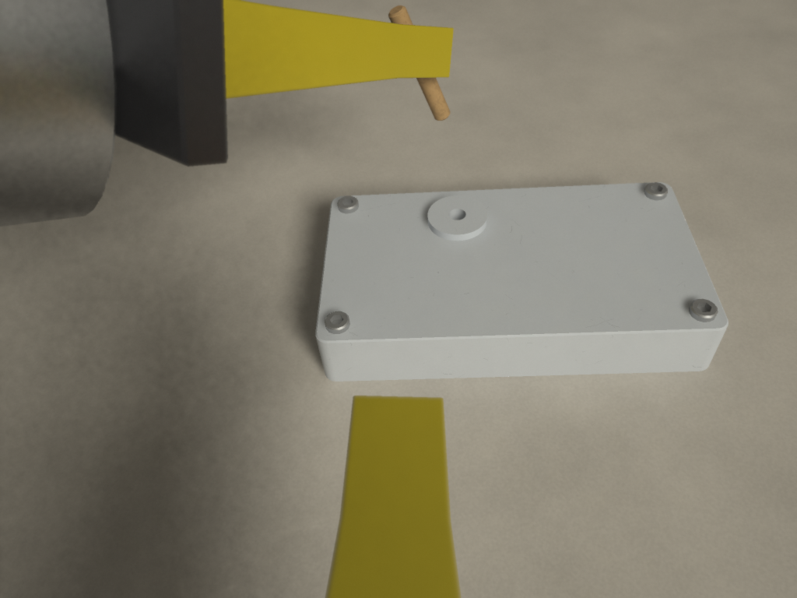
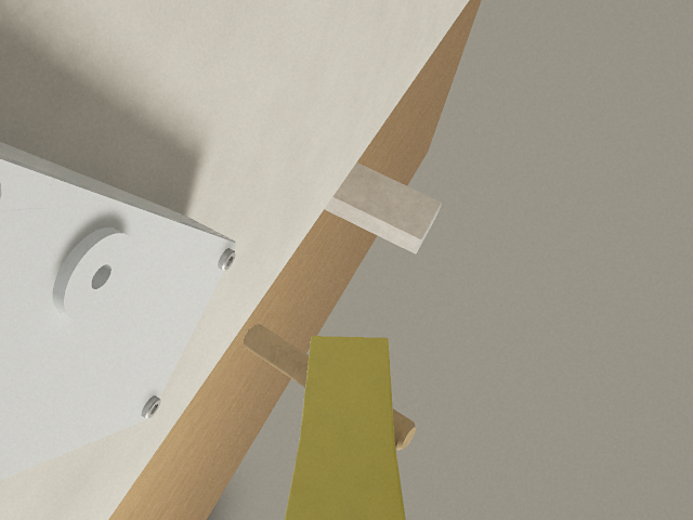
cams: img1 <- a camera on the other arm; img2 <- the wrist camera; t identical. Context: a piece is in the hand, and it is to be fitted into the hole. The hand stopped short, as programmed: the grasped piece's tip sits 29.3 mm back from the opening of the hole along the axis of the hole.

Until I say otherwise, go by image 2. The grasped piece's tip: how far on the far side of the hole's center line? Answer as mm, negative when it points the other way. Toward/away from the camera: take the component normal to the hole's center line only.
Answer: -4

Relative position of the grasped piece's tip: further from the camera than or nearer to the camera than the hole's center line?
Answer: nearer

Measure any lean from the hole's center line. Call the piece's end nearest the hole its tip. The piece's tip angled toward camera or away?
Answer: away

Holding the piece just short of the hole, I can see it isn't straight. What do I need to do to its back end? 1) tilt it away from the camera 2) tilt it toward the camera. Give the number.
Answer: 1

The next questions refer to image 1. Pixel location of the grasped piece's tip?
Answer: [443, 116]

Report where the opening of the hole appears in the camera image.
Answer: [457, 214]

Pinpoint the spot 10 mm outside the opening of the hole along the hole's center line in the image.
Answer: [457, 186]

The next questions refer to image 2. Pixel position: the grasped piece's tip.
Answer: [251, 334]

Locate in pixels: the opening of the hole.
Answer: [101, 276]

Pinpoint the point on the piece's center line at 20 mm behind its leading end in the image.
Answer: [349, 399]

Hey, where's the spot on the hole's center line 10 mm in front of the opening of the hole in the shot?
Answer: [149, 303]

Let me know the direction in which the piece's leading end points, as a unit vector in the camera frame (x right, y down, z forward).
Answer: [-0.78, -0.40, 0.48]

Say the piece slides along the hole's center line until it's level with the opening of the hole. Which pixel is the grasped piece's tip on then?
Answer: [101, 253]

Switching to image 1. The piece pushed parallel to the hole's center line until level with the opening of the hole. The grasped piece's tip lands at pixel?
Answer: [444, 205]
